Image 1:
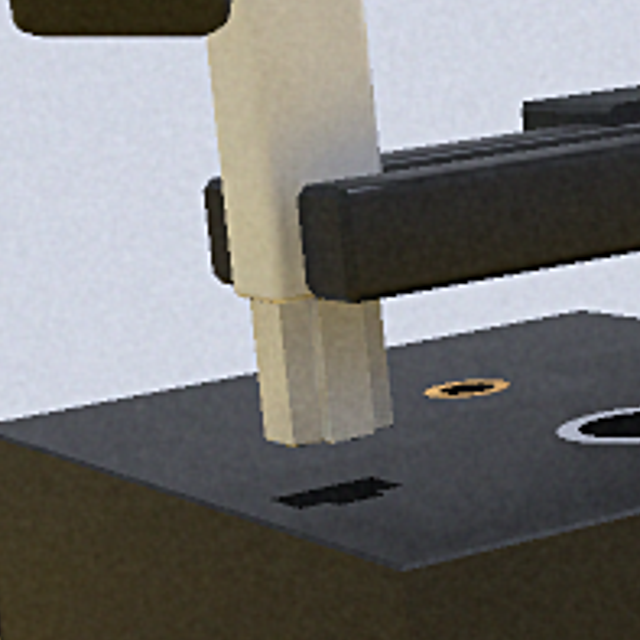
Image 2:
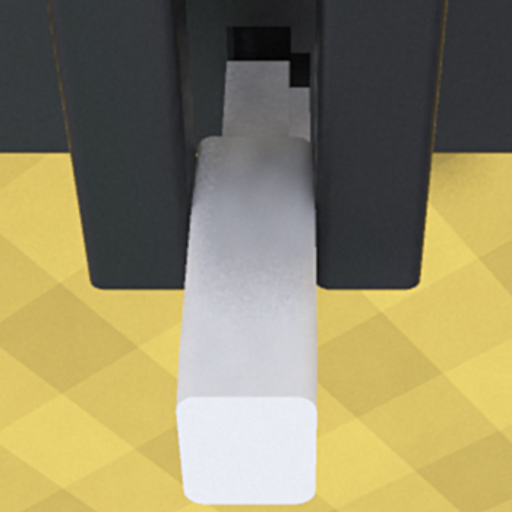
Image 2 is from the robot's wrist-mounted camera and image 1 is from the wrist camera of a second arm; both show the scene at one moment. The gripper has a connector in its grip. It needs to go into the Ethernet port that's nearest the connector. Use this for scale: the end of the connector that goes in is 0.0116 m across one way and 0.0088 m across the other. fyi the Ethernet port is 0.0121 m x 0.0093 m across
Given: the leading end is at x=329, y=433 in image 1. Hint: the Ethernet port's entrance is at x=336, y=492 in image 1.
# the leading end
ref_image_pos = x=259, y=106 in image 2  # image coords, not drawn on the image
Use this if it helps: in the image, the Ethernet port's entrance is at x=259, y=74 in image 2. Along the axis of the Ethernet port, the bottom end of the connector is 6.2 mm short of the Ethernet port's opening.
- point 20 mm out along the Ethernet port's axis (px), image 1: x=315, y=302
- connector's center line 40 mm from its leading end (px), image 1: x=287, y=46

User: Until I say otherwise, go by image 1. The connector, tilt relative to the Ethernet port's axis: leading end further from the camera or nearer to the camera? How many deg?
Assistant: 0°

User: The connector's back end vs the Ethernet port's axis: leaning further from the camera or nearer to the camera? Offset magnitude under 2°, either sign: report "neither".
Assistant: neither

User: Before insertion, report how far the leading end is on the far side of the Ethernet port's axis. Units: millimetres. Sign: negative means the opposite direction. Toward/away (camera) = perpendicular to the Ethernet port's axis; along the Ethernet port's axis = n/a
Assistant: 0
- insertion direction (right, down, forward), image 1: [0.10, 0.99, 0.12]

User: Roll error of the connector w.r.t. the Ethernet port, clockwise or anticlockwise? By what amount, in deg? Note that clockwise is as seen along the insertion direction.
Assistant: 0°

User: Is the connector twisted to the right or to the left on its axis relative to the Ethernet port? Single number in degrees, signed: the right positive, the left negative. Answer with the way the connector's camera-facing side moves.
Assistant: 0
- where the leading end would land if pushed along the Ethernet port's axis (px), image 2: x=260, y=75
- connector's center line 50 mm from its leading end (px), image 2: x=248, y=449
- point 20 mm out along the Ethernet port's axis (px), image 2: x=256, y=182
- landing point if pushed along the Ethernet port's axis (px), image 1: x=336, y=492

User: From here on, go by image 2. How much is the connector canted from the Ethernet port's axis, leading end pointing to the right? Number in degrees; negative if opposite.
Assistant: 0

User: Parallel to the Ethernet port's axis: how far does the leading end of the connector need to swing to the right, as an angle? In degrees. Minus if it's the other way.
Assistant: 0
